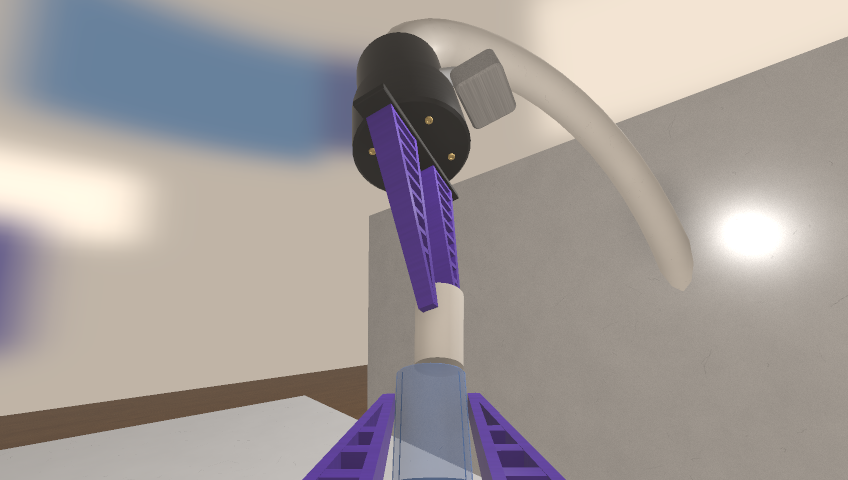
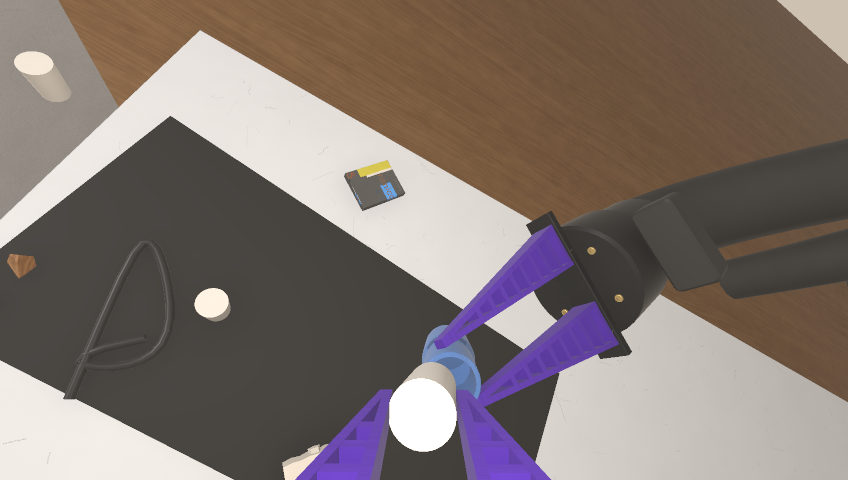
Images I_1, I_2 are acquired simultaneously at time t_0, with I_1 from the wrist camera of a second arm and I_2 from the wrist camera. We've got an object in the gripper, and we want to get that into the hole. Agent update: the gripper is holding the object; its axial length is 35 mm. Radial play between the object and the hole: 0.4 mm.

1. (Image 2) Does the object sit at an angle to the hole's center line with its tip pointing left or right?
right
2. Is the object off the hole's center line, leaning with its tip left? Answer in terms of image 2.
no
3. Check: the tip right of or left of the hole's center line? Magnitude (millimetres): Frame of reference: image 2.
left, 8.2 mm
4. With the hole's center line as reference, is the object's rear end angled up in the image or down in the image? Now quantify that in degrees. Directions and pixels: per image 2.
up, 0.5 degrees
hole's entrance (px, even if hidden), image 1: [430, 374]
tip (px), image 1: [438, 367]
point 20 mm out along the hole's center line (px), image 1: [430, 327]
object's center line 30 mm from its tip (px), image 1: [439, 305]
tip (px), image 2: [432, 386]
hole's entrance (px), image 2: [450, 383]
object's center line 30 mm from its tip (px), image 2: [423, 409]
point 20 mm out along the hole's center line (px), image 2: [451, 397]
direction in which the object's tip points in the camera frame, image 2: [0.12, 0.14, 0.98]
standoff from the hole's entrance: 5.1 mm
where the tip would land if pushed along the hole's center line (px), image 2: [432, 383]
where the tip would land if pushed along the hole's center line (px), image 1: [439, 380]
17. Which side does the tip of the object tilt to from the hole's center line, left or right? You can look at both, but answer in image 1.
left
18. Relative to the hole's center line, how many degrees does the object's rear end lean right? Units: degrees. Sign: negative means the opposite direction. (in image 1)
+2.3
